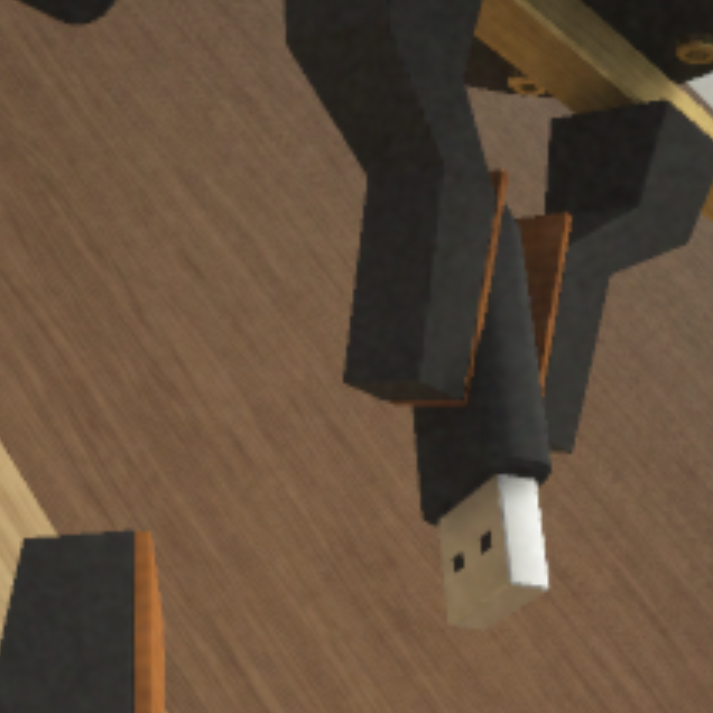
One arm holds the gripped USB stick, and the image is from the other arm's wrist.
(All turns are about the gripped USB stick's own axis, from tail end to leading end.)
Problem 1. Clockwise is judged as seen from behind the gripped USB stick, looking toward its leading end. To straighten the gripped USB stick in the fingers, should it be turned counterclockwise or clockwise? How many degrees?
counterclockwise, 24°
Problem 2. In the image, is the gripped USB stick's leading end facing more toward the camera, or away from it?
toward
